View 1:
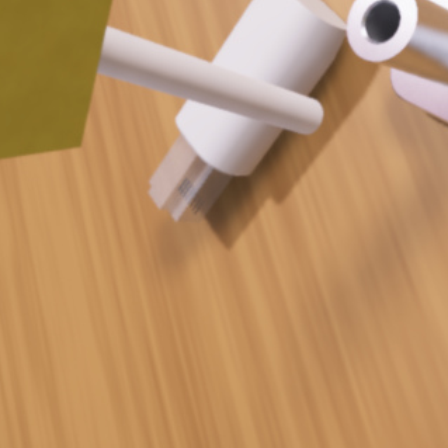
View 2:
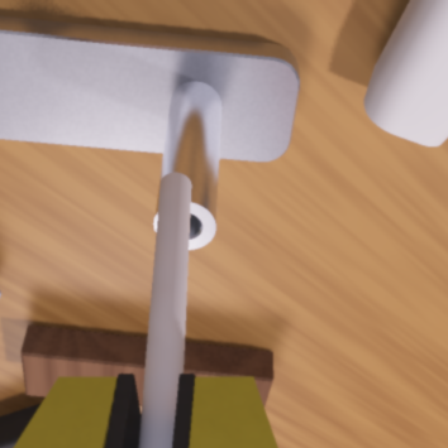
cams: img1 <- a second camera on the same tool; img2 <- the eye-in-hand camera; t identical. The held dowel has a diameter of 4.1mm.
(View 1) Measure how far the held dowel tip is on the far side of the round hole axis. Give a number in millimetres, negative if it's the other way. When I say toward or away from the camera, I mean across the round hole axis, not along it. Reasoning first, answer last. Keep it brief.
View 1: tip at [308, 116], round hole at [380, 21]
View 2: tip at [175, 184], round hole at [185, 226]
Let g be the gap along the axis, d the offset away from view 1's camera, and s the offset downward in view 1
s ≈ 12.7 mm
In view 1 it looks 3.1 mm out along the axis: 0.57 g + 0.81 d - 0.1 s = 3.1
In view 2 it looks -5.2 mm out along the axis: 0.65 g - 0.13 d - 0.75 s = -5.2
Solving: g = 6.8 mm, d = 0.6 mm
Answer: 0.6
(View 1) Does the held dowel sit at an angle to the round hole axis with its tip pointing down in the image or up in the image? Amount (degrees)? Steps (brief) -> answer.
Tip at [308, 116]
20 mm back along its center line: [182, 75]
If it were straight, that would be at [181, 88]
The difference has a component of 12.0 px up in the image
At about 10.57 px/mm, that's 12.0 / 10.57 = 1.1 mm
Its back end leans asin(1.1 / 20) = 3° that way, so its tip points down in the image
Answer: 3 degrees down
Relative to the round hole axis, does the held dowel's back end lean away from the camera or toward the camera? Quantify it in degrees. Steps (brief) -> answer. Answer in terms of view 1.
If it were straight, the held dowel would be seen about 38° from end-on
It's seen about 39° from end-on
Its back end leans 39 - 38 = 1° away from the camera, so its tip points toward the camera
Answer: 1 degree away
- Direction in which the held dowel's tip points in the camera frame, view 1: [0.68, 0.15, 0.72]
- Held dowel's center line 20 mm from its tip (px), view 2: [168, 300]
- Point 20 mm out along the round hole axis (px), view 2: [176, 324]
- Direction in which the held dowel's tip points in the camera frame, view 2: [-0.02, -0.81, 0.59]
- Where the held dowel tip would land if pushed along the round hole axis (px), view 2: [179, 153]
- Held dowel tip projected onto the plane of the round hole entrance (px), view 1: [342, 124]
